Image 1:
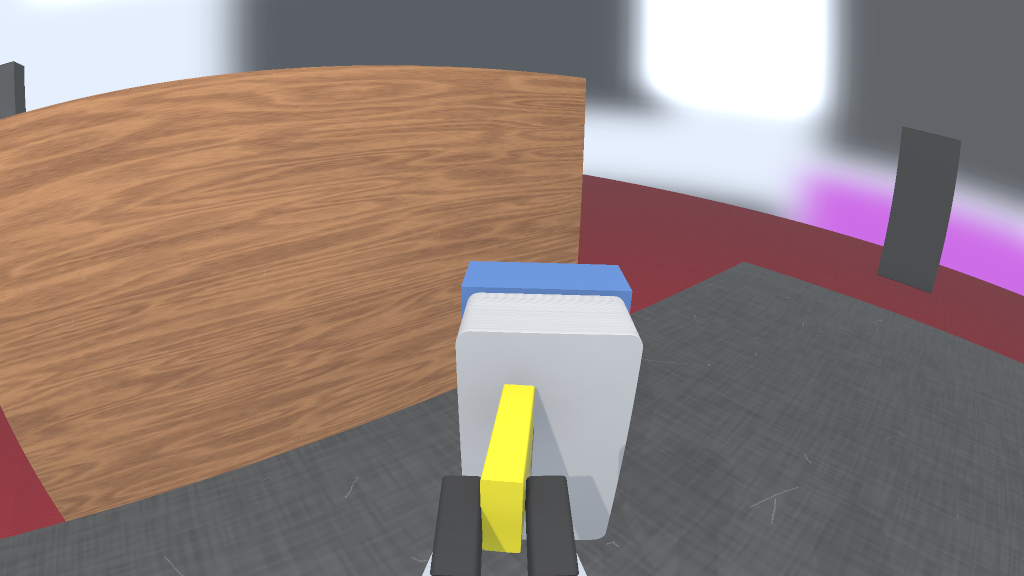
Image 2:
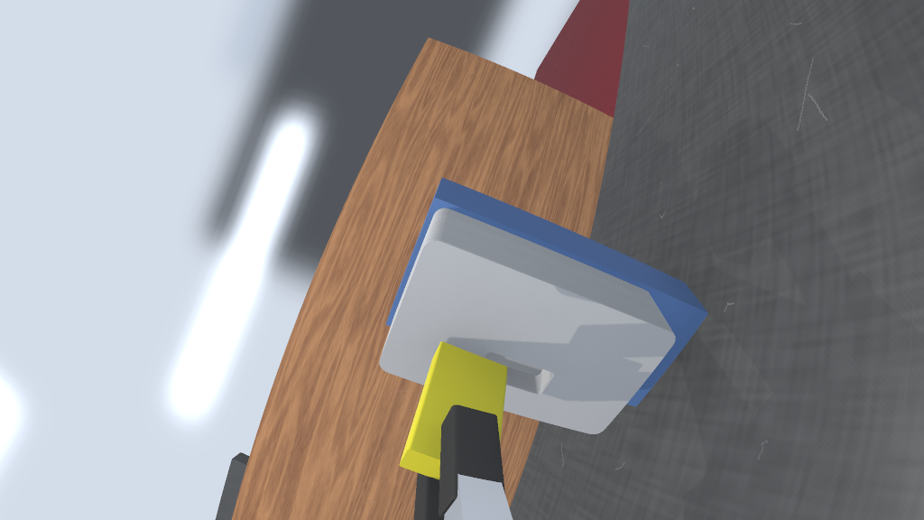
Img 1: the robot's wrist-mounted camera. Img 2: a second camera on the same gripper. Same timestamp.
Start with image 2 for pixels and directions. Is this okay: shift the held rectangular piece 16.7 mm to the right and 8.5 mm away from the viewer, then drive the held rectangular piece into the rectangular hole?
No. Swing the held rectangular piece's rear end 6° to the right, pivoting on its tip. Then make that move, and slide it straight in.
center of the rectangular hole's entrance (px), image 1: (515, 453)
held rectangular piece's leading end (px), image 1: (518, 418)
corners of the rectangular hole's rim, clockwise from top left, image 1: (498, 422), (534, 423), (530, 480), (498, 479)
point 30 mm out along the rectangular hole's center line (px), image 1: (512, 515)
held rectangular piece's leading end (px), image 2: (469, 363)
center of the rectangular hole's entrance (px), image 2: (515, 374)
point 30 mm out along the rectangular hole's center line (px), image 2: (519, 434)
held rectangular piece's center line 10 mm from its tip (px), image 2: (465, 383)
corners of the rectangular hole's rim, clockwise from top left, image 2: (488, 350), (555, 373), (540, 395), (474, 374)
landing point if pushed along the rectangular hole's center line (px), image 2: (470, 357)
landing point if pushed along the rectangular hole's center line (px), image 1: (518, 412)
